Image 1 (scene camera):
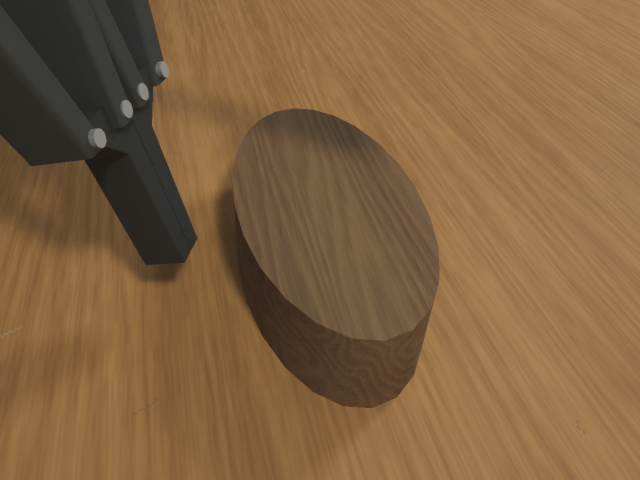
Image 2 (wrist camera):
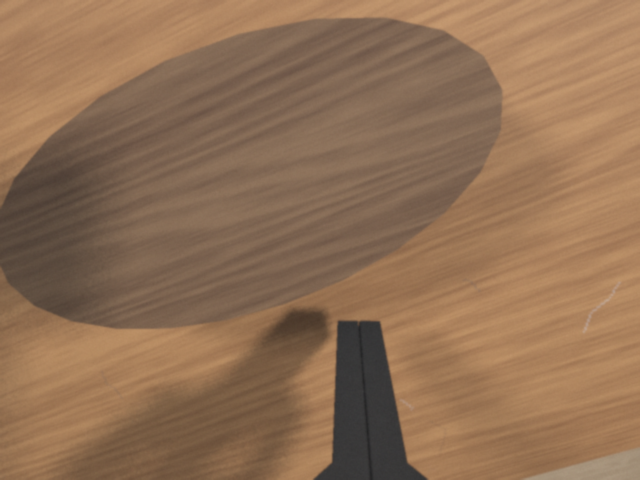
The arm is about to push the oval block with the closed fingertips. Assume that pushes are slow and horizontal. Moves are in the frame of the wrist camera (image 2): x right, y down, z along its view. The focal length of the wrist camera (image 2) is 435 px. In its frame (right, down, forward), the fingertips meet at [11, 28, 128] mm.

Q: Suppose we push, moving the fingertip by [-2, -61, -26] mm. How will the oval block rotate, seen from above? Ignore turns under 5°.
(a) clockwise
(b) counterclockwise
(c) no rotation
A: b

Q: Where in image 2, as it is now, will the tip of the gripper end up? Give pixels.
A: [358, 99]

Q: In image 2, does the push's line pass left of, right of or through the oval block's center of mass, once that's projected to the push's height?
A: Right of it

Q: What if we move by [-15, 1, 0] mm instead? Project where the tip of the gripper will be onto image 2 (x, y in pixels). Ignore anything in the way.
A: [307, 341]

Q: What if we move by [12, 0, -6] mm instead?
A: [402, 340]

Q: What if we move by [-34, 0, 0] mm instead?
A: [242, 336]
